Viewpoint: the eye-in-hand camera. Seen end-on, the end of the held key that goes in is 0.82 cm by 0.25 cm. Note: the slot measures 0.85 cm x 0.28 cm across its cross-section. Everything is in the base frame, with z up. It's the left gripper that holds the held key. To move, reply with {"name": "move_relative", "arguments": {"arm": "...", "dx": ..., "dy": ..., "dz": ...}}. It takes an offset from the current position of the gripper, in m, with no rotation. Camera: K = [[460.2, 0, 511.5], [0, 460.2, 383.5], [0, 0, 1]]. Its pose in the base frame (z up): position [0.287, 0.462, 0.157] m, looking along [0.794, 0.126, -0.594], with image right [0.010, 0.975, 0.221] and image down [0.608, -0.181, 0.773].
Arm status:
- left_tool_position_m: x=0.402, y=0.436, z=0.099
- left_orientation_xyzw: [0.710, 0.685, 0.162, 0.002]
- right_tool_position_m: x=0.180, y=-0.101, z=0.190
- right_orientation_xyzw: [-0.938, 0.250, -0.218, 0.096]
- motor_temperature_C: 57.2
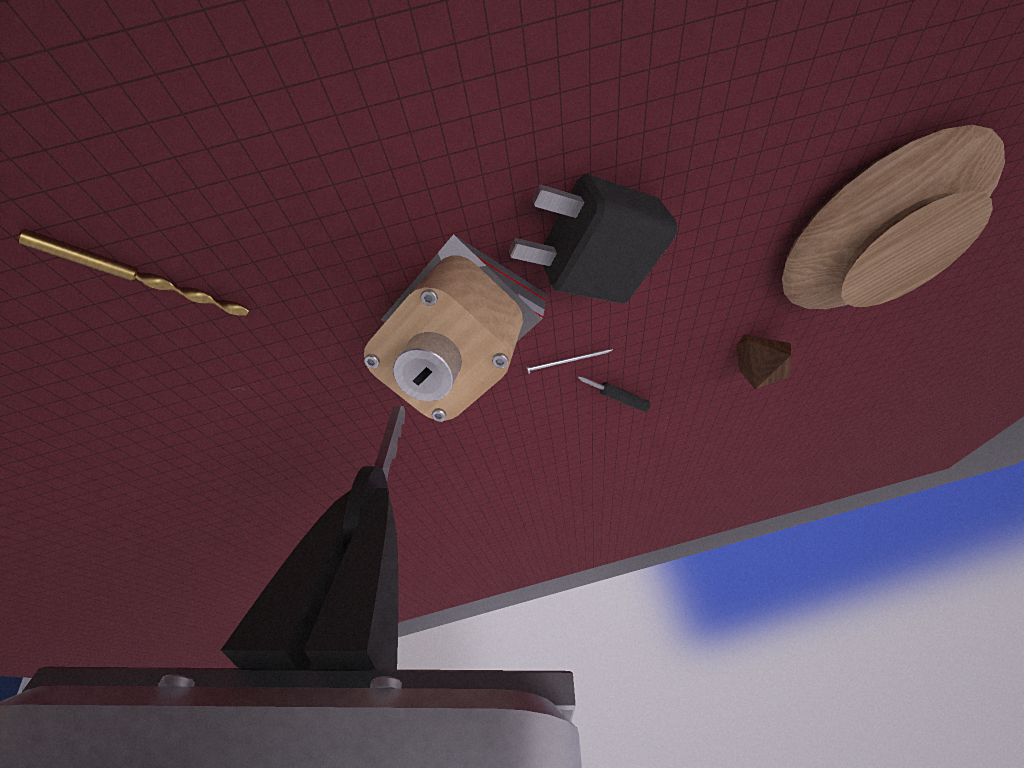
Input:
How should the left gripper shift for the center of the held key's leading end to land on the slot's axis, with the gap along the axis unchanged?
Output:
{"name": "move_relative", "arguments": {"arm": "left", "dx": -0.006, "dy": 0.004, "dz": 0.000}}

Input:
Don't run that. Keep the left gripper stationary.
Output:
{"name": "move_relative", "arguments": {"arm": "left", "dx": 0.000, "dy": 0.000, "dz": 0.000}}
